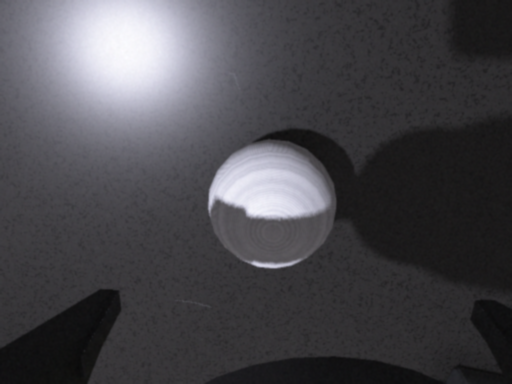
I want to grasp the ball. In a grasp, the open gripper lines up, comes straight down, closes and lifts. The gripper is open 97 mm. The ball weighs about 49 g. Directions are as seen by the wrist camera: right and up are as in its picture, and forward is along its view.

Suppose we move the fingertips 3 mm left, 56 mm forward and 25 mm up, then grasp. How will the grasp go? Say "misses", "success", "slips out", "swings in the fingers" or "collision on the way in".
success

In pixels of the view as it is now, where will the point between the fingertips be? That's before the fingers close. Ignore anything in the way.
(274, 207)

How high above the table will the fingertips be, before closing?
32 mm
